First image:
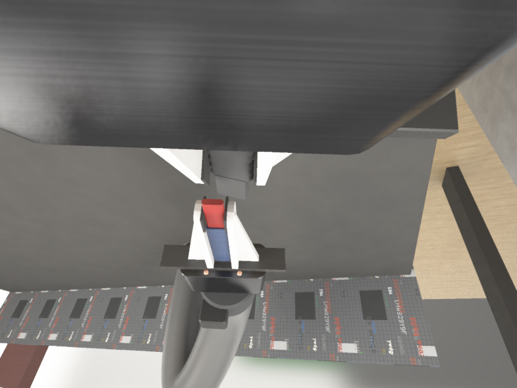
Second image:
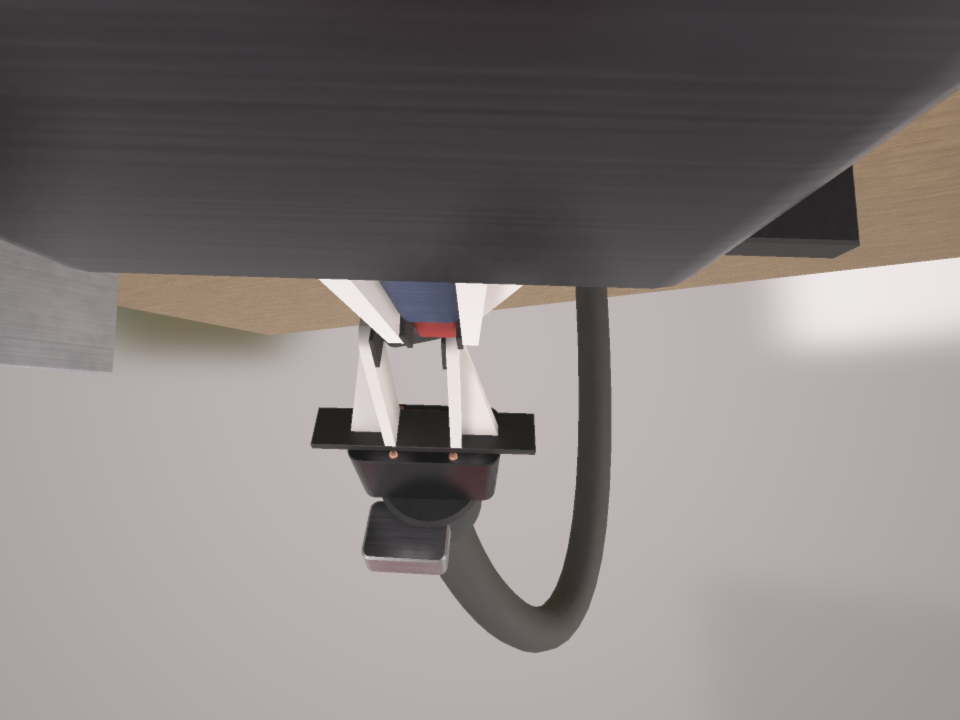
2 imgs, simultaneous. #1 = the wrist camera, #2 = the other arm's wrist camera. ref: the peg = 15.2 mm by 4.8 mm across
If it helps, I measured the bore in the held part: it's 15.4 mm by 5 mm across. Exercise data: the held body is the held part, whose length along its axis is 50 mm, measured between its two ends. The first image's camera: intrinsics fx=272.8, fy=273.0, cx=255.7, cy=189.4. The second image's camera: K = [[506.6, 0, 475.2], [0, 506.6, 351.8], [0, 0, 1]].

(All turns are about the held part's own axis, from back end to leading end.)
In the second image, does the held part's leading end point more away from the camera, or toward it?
toward
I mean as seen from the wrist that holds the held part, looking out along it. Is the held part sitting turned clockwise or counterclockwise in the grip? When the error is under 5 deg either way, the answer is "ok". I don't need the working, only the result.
clockwise
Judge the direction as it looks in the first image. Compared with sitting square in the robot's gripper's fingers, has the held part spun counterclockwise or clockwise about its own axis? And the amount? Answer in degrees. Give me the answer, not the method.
13 deg clockwise
